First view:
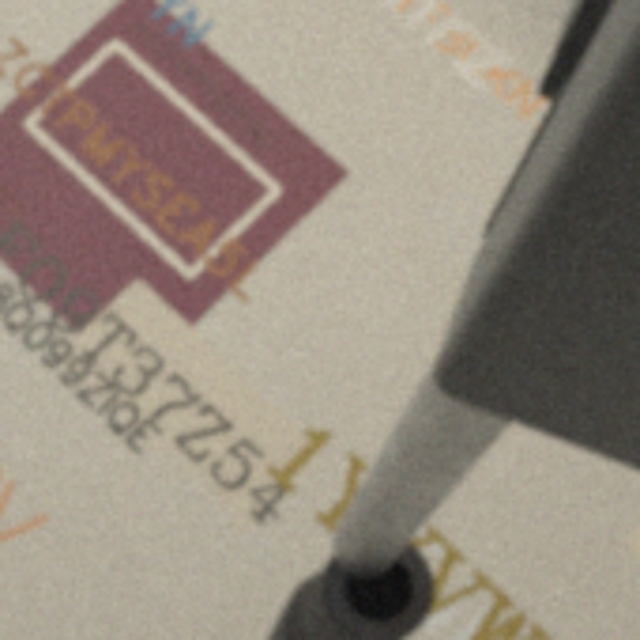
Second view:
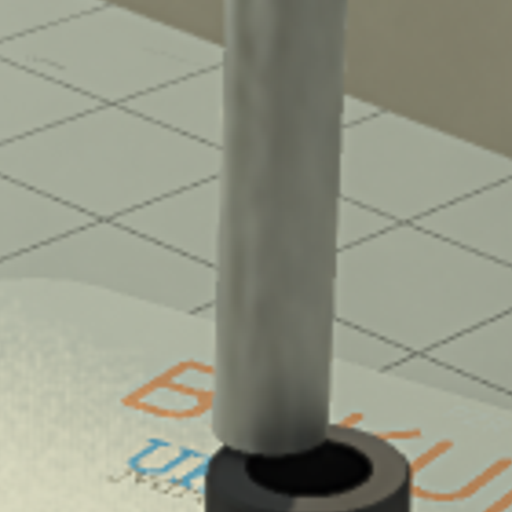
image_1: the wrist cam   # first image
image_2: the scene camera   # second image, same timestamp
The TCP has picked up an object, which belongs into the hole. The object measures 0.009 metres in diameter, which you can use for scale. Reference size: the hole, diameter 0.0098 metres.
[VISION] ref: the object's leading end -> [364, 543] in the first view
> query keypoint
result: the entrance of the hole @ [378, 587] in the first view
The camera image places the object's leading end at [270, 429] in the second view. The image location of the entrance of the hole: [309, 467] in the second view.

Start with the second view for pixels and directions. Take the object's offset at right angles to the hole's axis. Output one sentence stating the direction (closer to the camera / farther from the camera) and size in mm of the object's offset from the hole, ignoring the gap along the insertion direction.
The object is 6 mm farther from the camera.
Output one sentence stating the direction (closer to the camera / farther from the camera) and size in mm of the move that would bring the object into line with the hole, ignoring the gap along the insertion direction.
Move it 6 mm closer to the camera.
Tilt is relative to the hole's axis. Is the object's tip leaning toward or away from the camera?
It's leaning toward the camera.
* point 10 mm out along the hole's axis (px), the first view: [389, 576]
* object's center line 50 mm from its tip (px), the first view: [439, 438]
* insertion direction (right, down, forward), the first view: [0.00, 0.20, 0.98]
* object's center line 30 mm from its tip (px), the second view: [284, 71]
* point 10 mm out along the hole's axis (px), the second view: [312, 351]
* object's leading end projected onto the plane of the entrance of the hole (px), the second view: [270, 433]
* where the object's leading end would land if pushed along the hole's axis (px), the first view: [364, 543]
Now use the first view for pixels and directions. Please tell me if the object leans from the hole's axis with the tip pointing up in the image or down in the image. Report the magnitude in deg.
down, 2.0 degrees
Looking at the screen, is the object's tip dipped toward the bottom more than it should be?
Yes
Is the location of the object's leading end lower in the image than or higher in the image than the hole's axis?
higher
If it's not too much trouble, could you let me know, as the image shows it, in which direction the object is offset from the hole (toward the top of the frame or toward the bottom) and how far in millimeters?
Toward the top of the frame, 6 mm
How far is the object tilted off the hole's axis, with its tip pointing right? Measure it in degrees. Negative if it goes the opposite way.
-1.4
